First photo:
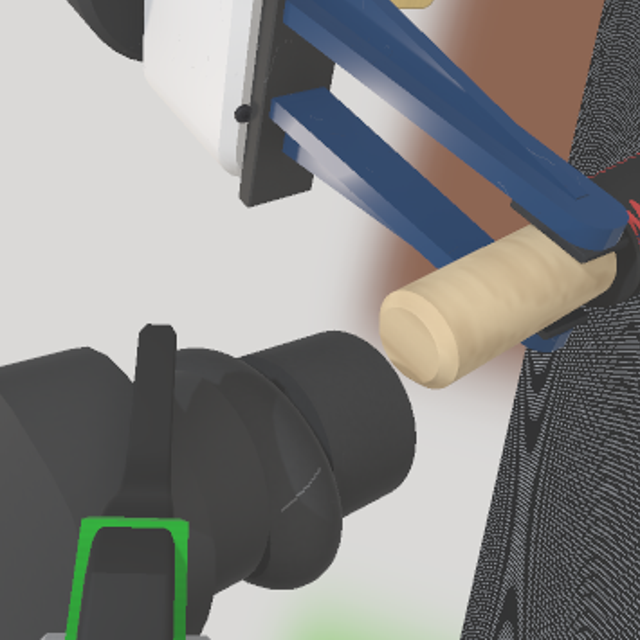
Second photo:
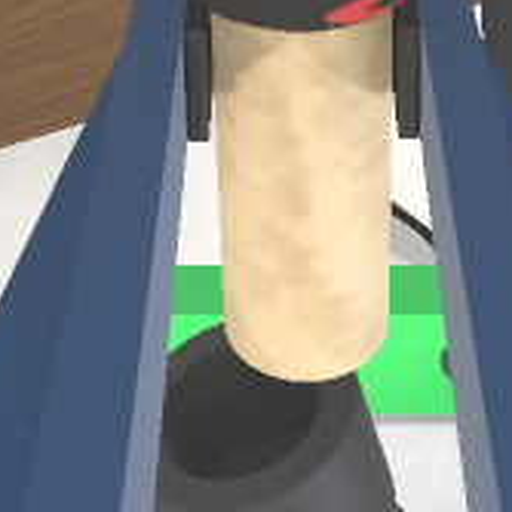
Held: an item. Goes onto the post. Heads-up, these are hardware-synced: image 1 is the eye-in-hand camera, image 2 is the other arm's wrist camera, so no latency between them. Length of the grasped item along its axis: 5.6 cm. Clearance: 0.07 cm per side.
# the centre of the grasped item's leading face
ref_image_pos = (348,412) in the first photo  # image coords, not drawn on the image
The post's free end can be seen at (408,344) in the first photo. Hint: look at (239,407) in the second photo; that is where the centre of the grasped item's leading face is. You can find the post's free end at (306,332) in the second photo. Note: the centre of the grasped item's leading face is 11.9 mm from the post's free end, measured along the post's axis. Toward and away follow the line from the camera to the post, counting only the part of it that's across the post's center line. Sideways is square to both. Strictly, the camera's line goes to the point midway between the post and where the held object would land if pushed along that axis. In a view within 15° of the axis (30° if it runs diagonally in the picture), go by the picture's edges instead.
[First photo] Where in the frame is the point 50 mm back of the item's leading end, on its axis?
(52,533)
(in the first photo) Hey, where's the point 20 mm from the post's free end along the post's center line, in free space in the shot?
(309,398)
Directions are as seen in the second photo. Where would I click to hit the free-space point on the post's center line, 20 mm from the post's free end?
(308,471)
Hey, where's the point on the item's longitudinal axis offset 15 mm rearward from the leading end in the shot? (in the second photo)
(276,501)
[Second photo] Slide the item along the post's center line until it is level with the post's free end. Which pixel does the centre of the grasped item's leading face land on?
(235,322)
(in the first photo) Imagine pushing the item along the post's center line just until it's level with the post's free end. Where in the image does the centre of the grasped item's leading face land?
(404,380)
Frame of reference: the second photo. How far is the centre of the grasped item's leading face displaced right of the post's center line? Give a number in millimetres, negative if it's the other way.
-7.2
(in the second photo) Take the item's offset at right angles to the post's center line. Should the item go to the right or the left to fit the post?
It should go to the right.
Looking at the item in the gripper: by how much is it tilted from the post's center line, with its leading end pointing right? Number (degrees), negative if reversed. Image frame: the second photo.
-14
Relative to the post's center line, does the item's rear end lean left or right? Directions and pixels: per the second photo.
Right
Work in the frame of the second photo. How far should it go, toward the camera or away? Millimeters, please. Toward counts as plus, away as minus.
+1.6 mm
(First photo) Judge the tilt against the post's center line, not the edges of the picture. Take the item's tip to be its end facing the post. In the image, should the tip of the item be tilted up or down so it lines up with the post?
up
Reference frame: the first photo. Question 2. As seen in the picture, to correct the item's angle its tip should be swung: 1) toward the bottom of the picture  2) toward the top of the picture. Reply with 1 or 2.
2
